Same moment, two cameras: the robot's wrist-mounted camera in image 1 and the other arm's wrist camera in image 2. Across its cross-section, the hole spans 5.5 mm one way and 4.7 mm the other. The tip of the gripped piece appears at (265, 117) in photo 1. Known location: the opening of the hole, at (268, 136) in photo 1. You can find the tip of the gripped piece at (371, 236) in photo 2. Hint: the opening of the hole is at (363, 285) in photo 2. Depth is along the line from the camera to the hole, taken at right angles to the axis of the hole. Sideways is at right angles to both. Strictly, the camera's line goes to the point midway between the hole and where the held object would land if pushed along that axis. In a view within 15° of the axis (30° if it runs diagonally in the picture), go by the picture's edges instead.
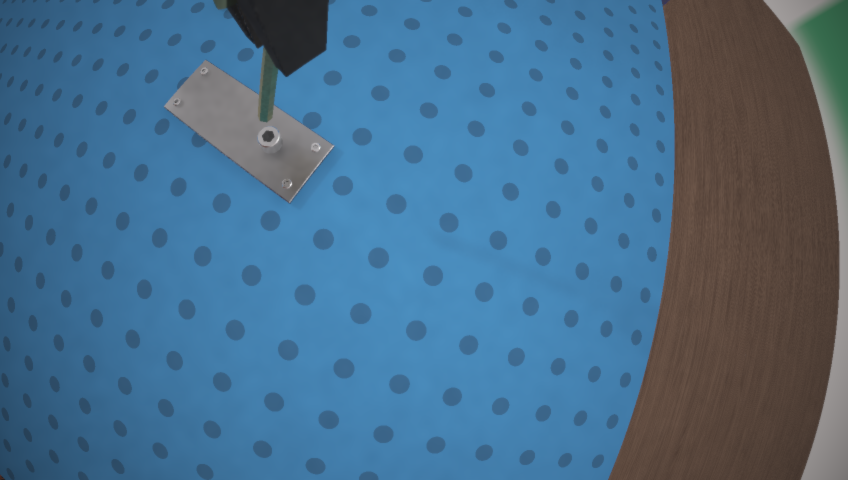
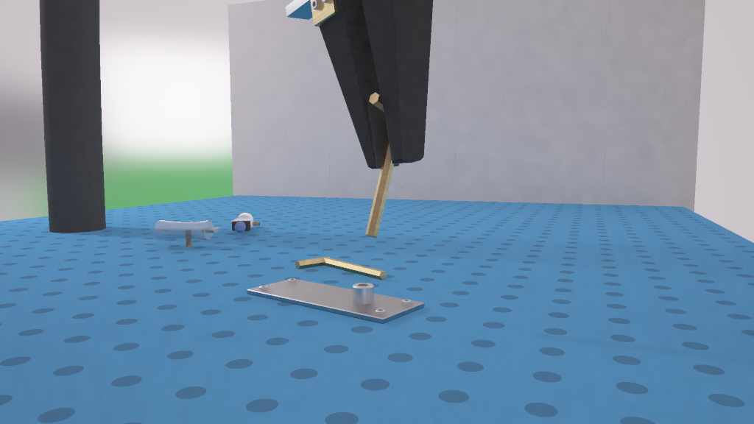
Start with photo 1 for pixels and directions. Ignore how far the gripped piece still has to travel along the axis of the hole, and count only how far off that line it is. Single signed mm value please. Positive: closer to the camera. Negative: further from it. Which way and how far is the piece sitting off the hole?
3.9
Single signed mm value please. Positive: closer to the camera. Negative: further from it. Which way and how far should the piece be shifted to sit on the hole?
-3.9
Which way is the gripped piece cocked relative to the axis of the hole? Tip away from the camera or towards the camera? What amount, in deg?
towards, 6.5°
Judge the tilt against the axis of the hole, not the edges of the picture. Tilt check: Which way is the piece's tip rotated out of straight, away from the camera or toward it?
The tip is rotated 6.5° toward the camera.
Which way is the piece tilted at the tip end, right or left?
Left
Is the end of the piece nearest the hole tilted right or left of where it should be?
left
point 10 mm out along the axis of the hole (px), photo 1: (262, 125)
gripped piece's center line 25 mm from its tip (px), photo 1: (270, 61)
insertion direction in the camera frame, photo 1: [-0.20, 0.13, 0.97]
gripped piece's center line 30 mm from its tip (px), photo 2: (386, 169)
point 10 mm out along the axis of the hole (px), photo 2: (363, 262)
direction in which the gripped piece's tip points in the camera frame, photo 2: [-0.22, 0.96, -0.15]
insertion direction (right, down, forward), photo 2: [0.00, 1.00, 0.10]
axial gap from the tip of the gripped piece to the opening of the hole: 21.6 mm
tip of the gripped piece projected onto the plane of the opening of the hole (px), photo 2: (371, 286)
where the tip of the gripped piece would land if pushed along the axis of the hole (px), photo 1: (276, 141)
